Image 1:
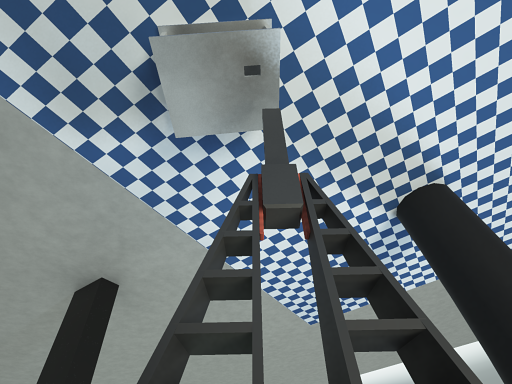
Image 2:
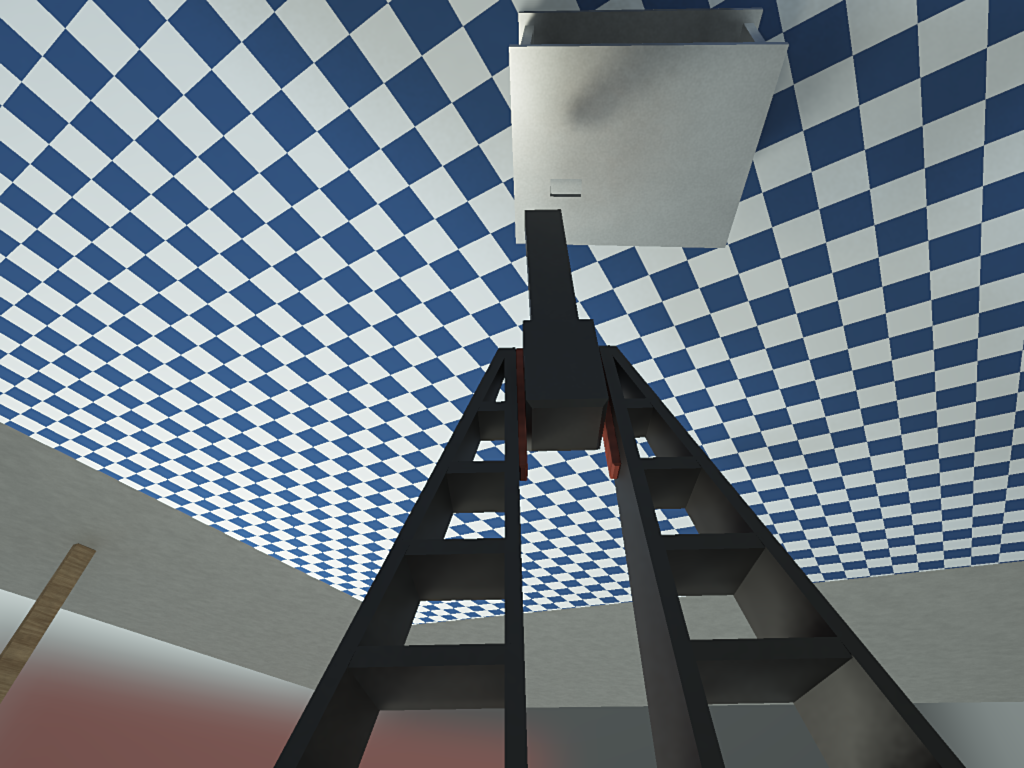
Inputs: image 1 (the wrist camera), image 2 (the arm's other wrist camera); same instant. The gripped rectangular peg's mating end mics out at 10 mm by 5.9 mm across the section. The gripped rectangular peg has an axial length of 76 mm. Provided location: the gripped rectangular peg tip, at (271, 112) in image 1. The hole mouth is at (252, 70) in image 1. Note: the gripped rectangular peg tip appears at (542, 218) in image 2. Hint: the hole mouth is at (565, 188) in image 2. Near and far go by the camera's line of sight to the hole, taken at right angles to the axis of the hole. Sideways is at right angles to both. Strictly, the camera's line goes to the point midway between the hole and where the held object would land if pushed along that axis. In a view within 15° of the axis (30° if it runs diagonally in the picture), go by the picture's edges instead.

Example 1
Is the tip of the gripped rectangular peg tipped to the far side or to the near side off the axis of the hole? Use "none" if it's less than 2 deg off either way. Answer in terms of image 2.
Far side
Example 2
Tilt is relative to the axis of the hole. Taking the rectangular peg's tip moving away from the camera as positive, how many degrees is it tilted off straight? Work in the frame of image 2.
4°
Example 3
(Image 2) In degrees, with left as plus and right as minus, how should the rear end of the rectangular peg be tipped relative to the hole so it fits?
+6°
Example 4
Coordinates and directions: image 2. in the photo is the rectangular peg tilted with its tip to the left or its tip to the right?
left
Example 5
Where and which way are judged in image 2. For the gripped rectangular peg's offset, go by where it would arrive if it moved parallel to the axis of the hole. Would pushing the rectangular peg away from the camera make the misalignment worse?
No
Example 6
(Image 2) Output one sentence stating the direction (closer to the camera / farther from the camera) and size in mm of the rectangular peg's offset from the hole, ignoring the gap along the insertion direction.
The rectangular peg is 11.2 mm closer to the camera.
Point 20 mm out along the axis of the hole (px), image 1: (256, 81)
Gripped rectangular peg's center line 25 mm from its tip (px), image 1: (273, 138)
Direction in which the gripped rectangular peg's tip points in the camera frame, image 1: [-0.01, -0.71, 0.70]
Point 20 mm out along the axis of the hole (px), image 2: (564, 220)
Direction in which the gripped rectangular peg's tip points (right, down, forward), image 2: [-0.01, -0.71, 0.70]
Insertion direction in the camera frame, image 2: [0.09, -0.75, 0.65]
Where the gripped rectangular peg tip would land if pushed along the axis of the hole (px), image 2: (548, 154)
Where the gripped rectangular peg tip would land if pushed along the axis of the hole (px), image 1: (262, 88)
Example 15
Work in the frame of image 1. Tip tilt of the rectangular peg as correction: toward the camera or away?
As correction, the tip should be tilted 2° away from the camera.
